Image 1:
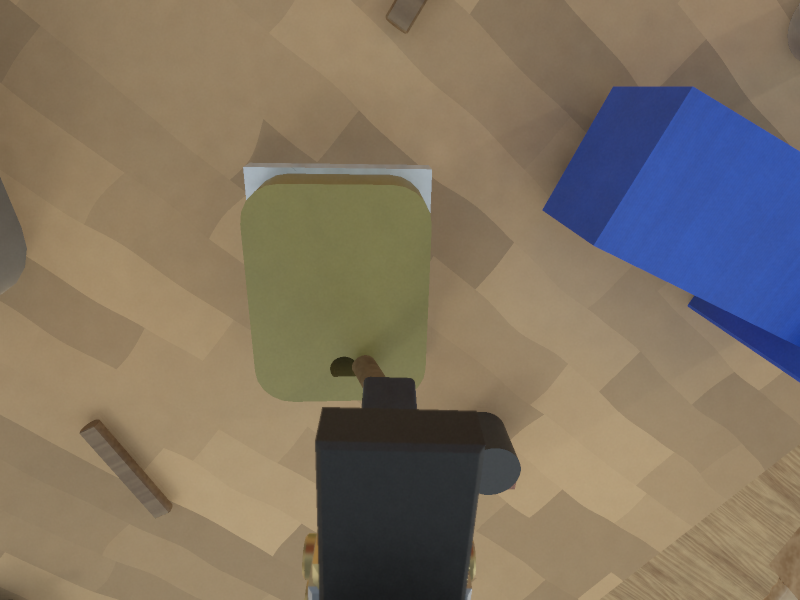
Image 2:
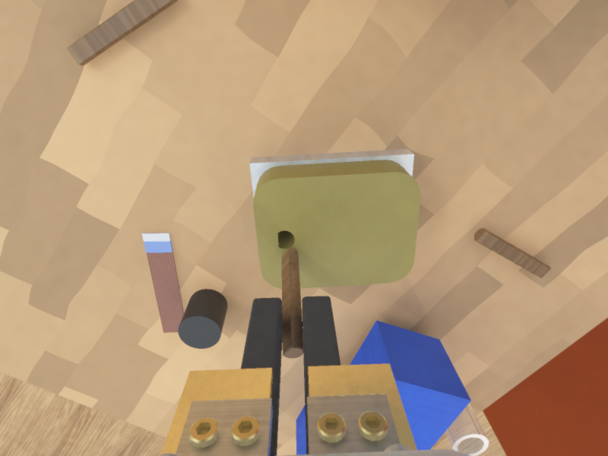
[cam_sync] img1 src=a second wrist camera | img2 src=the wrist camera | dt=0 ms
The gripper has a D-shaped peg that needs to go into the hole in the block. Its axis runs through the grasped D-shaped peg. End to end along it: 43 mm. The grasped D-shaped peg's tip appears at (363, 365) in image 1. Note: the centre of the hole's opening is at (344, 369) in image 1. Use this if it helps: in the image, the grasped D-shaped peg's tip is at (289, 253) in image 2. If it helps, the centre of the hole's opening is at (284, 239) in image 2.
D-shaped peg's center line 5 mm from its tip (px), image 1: (368, 374)
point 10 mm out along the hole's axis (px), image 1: (342, 387)
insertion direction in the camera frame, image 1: [-0.07, -0.39, 0.92]
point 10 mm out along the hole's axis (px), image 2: (284, 252)
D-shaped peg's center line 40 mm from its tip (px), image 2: (292, 344)
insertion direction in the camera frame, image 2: [-0.03, -0.44, 0.90]
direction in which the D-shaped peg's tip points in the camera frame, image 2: [-0.05, -0.67, 0.74]
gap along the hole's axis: 1.0 mm
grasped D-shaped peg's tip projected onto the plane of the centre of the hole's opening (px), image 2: (289, 251)
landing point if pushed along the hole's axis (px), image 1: (363, 363)
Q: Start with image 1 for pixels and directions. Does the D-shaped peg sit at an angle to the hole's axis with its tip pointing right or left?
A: left
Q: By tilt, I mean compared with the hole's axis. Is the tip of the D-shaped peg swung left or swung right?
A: It's swung left.
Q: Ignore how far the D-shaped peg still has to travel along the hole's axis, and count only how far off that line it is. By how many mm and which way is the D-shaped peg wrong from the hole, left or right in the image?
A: 5.5 mm right
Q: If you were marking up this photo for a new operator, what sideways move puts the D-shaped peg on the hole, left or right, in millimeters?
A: Left, 5.5 mm
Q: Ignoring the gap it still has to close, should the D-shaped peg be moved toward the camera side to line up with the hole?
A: No
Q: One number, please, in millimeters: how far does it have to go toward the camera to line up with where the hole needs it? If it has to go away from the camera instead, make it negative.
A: -1.8 mm
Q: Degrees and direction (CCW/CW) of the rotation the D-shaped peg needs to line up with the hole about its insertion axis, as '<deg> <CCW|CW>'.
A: 32 CCW
